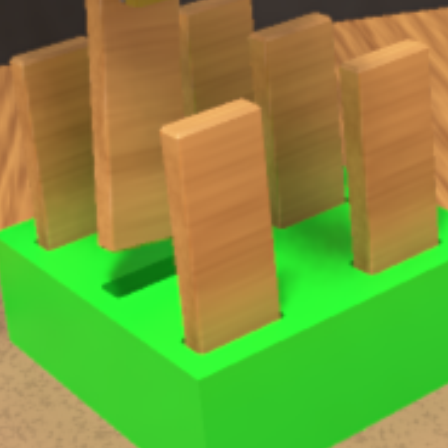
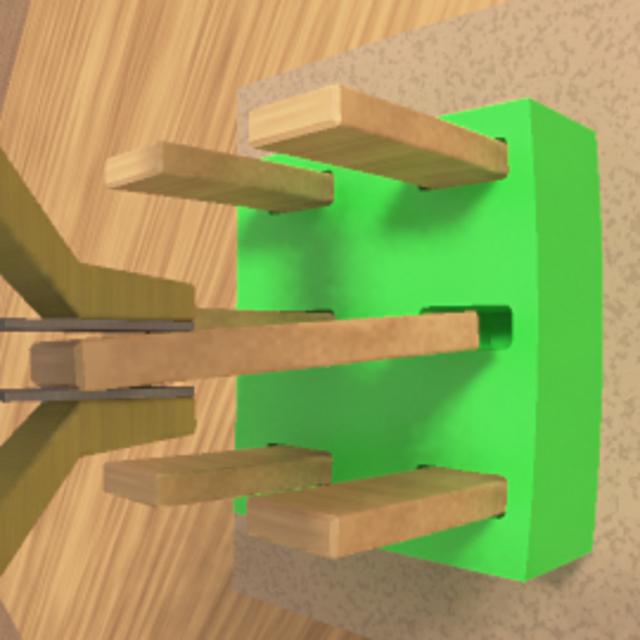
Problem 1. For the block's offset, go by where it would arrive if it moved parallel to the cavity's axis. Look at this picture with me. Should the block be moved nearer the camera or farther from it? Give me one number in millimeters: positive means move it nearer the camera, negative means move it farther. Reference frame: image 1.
+0.9 mm

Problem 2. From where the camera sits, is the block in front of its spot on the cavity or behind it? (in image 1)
behind

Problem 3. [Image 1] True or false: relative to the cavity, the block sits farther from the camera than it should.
True

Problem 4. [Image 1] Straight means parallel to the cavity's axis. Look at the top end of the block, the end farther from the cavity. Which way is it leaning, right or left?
Right

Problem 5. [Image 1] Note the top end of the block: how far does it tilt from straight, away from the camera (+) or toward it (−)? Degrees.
8°

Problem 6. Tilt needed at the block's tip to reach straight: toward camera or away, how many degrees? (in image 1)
Away, 8°

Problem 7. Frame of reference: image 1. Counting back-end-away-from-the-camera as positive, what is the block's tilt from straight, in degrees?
8 degrees
